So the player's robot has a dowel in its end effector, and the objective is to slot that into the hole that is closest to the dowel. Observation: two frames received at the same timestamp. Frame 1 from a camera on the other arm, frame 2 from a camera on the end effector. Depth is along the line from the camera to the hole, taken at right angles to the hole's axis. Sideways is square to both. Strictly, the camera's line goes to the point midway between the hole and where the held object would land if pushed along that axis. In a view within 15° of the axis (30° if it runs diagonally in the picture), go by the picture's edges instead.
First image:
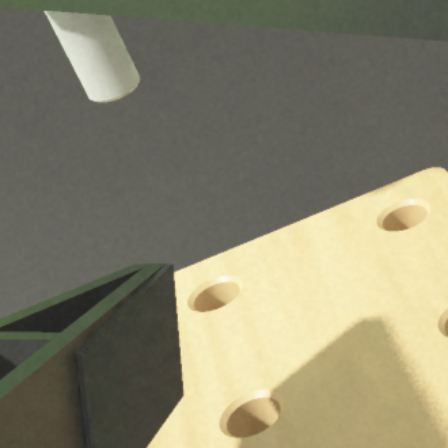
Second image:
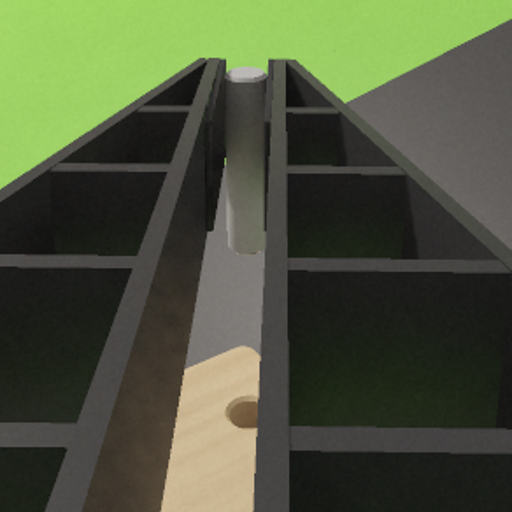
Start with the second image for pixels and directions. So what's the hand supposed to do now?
It's lined up and straight, so slide it straight in.
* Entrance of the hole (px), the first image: (215, 293)
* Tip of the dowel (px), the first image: (116, 90)
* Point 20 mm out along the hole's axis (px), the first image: (162, 185)
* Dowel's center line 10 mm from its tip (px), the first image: (83, 24)
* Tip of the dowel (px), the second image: (248, 245)
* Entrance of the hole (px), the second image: (248, 411)
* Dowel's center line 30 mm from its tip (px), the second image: (246, 86)
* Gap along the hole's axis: 35.6 mm
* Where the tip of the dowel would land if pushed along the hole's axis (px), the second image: (248, 412)
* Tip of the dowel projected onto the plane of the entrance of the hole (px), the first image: (215, 293)
